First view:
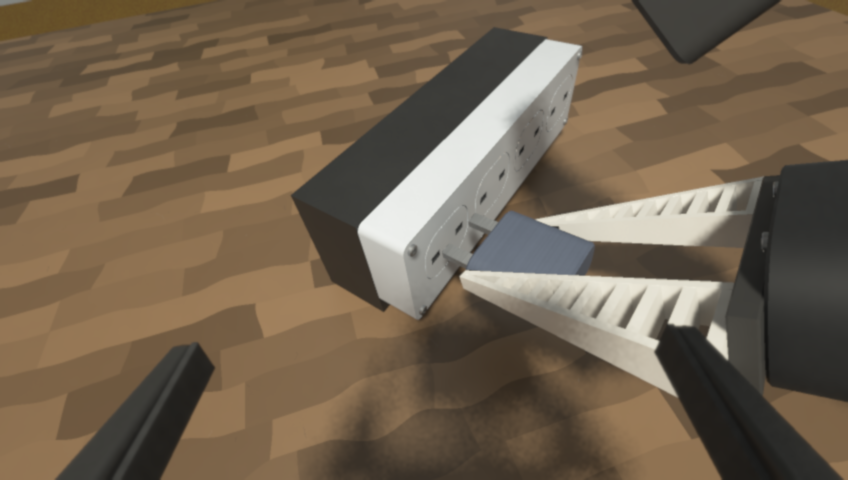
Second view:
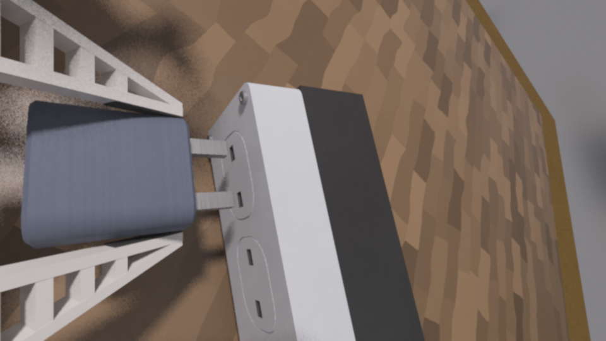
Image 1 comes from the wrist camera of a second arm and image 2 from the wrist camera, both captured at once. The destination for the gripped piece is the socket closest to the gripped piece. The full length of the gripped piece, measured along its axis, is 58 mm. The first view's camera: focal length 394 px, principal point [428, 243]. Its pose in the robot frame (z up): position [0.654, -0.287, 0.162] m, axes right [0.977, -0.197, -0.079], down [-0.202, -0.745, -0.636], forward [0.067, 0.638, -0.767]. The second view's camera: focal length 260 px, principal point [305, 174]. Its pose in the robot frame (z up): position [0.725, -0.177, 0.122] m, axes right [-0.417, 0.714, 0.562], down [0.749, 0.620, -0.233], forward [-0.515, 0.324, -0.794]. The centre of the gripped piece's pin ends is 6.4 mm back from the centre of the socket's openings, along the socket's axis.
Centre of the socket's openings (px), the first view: [447, 242]
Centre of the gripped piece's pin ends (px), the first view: [458, 234]
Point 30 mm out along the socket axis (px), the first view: [500, 266]
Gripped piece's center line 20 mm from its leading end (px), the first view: [494, 250]
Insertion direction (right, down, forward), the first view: [-0.83, -0.39, 0.41]
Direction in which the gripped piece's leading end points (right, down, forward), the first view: [-0.78, -0.39, 0.49]
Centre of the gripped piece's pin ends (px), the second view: [229, 174]
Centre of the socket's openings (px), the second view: [236, 176]
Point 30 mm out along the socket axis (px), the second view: [163, 182]
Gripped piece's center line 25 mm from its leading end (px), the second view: [162, 174]
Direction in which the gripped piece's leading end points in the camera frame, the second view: [0.77, 0.00, 0.64]
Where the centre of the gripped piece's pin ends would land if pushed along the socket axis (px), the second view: [243, 173]
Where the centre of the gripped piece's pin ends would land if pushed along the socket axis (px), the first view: [447, 229]

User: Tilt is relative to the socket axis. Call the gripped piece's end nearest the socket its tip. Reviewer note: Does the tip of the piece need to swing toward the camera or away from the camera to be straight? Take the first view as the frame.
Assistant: The tip needs to swing 6° toward the camera.

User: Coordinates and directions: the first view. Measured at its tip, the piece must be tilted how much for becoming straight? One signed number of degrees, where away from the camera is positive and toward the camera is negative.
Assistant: -6°

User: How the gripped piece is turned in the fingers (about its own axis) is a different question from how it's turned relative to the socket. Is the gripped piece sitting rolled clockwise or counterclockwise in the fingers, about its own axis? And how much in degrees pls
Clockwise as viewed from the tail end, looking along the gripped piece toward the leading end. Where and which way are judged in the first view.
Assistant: 18° counterclockwise

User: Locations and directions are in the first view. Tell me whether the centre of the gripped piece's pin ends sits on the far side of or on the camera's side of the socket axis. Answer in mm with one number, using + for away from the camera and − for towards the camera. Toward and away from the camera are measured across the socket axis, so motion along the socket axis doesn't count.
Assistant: -7.2

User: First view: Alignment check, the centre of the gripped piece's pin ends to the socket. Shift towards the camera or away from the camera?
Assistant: Away

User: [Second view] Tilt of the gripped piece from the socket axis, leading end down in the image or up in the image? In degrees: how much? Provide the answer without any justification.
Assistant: 5° down

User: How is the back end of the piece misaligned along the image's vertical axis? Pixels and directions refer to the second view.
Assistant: Tilted up
